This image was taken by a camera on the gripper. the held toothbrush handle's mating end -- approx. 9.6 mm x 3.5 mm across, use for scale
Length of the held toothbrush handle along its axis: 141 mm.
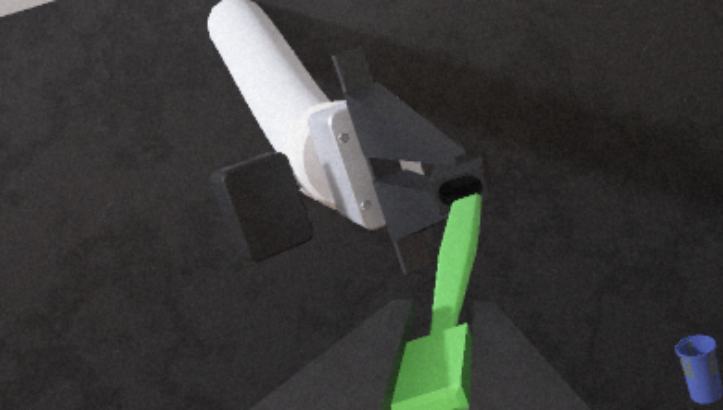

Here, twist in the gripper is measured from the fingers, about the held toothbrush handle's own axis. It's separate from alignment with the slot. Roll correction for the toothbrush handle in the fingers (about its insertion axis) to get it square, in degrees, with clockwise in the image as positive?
21°

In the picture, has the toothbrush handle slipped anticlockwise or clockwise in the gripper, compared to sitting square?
anticlockwise

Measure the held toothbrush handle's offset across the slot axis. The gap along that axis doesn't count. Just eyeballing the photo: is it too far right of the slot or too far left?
It's too far right.

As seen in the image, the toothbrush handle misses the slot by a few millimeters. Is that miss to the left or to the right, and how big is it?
To the right, 3 mm
